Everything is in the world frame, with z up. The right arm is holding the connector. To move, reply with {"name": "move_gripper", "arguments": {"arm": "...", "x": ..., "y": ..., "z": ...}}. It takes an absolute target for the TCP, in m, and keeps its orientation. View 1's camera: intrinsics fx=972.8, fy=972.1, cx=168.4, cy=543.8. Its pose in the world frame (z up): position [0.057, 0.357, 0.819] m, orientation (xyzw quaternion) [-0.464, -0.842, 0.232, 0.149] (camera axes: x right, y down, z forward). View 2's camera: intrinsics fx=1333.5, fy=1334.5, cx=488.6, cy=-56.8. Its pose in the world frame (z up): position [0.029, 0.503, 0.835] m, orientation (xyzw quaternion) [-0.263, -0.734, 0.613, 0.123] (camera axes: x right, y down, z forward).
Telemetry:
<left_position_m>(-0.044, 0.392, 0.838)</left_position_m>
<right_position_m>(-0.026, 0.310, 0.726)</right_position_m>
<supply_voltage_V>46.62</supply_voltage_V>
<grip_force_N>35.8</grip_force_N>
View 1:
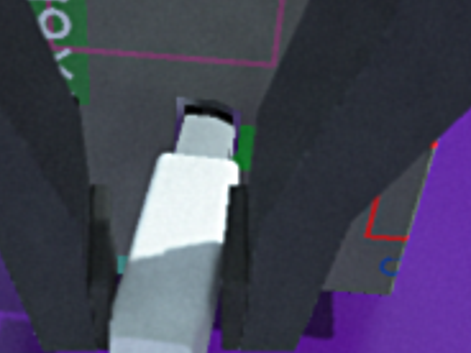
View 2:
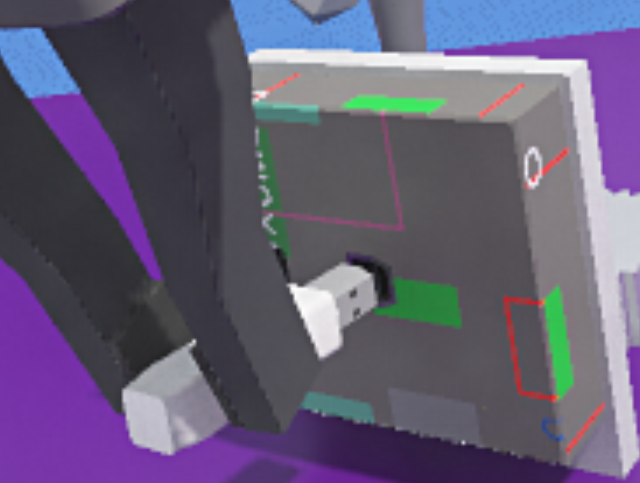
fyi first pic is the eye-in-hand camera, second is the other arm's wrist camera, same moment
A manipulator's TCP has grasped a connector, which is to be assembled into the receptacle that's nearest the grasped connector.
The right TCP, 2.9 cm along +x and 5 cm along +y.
{"name": "move_gripper", "arguments": {"arm": "right", "x": 0.003, "y": 0.360, "z": 0.726}}
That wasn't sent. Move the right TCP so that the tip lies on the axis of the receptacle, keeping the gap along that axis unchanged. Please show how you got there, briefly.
Now at (-0.026, 0.310, 0.726)
Move by (0.000, 0.000, -0.001)
x: -0.026 + 0.000 = -0.026
y: 0.310 + 0.000 = 0.310
z: 0.726 - 0.001 = 0.725
So: {"name": "move_gripper", "arguments": {"arm": "right", "x": -0.026, "y": 0.310, "z": 0.725}}
